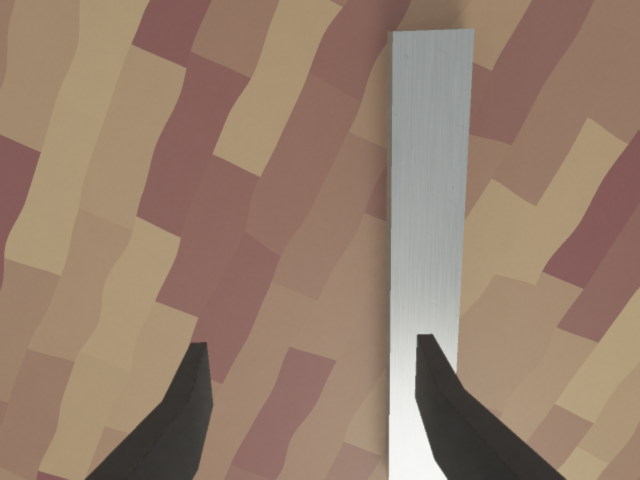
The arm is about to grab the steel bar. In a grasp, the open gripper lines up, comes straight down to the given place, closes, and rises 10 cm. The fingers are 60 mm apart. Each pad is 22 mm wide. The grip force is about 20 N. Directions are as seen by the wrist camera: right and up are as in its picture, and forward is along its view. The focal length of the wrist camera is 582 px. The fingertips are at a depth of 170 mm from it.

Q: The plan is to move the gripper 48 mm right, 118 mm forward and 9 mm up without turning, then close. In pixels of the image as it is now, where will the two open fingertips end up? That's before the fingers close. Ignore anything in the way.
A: (352, 302) and (473, 297)

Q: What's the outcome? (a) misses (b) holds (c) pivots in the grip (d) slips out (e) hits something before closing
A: b
